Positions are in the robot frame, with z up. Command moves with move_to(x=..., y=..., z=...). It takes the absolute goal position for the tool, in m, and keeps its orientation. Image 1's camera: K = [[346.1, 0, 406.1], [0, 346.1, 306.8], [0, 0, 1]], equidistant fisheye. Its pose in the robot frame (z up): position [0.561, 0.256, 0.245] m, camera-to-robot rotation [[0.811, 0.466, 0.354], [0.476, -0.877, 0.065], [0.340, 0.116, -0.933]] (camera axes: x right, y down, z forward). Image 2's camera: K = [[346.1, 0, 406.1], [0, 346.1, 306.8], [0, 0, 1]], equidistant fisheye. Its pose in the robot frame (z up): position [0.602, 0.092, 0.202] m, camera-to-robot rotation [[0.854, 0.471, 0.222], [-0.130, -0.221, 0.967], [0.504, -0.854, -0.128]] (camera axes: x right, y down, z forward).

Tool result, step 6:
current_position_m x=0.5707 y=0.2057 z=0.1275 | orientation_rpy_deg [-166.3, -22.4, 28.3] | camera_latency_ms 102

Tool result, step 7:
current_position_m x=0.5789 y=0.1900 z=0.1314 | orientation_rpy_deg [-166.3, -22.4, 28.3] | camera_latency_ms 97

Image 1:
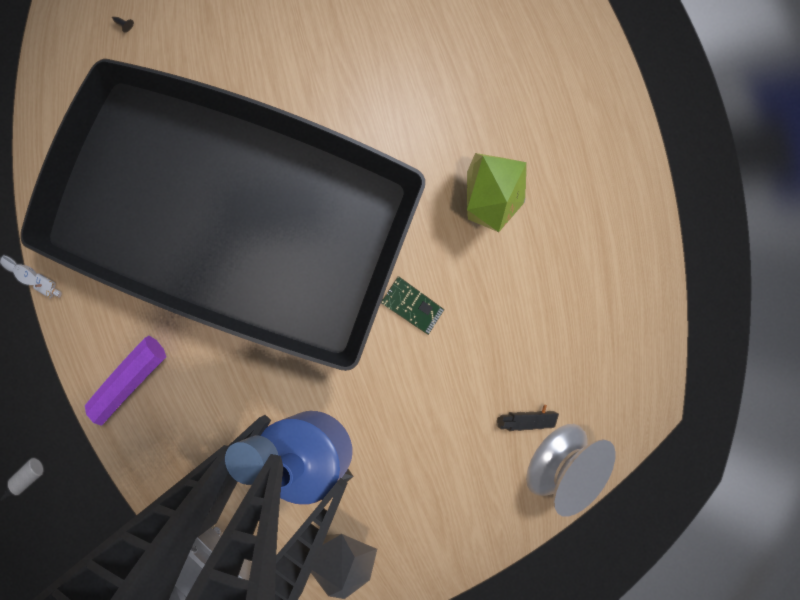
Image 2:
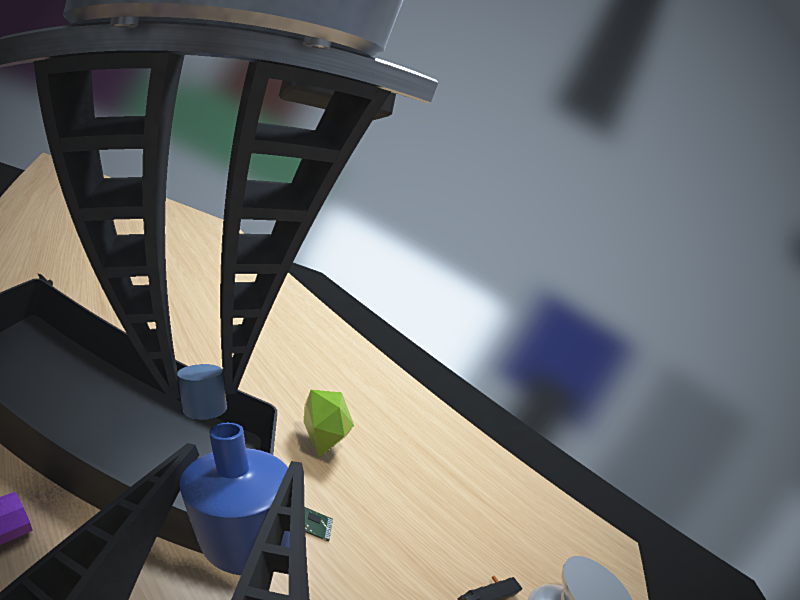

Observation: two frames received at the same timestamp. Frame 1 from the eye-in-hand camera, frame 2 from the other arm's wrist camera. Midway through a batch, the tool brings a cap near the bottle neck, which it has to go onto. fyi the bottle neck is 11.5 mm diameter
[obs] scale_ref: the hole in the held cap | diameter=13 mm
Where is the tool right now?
x=0.5789 y=0.1900 z=0.1314

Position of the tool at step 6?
x=0.5707 y=0.2057 z=0.1275

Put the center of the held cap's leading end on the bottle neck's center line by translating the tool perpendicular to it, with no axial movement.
move_to(x=0.5869, y=0.1848, z=0.1358)

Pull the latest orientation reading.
[-166.3, -22.4, 28.3]
